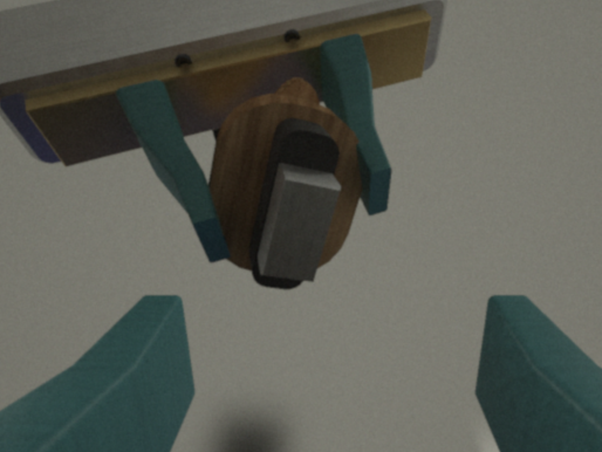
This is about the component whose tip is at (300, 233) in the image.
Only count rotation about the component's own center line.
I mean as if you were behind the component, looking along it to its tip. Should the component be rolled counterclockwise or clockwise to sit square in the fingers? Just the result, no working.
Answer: Clockwise
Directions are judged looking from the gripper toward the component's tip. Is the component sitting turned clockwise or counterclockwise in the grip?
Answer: Counterclockwise
